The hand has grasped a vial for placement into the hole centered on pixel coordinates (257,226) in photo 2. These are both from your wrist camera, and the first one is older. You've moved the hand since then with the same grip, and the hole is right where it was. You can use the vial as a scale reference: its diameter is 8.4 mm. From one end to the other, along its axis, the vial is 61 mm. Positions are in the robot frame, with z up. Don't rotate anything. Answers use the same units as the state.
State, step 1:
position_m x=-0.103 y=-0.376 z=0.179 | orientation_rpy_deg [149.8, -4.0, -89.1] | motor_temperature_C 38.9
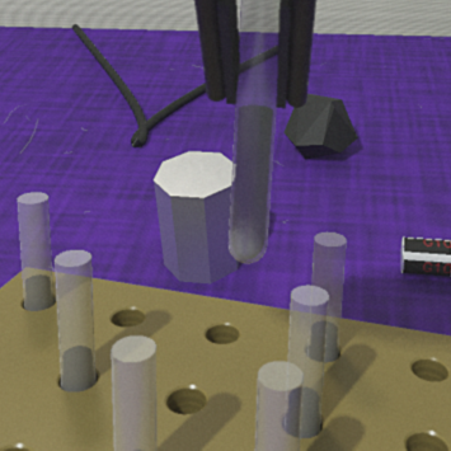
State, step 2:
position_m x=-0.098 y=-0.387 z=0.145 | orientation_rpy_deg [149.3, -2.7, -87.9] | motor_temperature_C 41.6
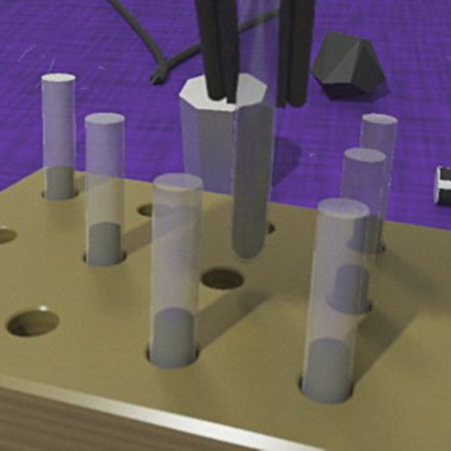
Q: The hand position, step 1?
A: x=-0.103 y=-0.376 z=0.179

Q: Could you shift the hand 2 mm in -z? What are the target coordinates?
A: x=-0.098 y=-0.387 z=0.143
